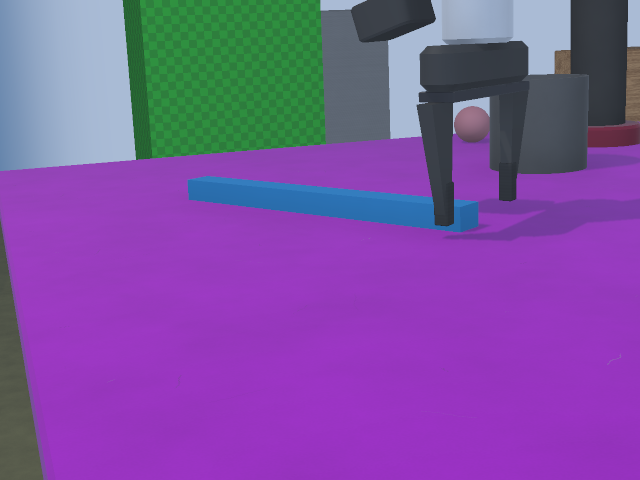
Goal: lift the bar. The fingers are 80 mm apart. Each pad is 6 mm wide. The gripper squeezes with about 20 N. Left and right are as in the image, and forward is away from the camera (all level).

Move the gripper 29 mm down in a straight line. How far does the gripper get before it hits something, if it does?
About 9 mm
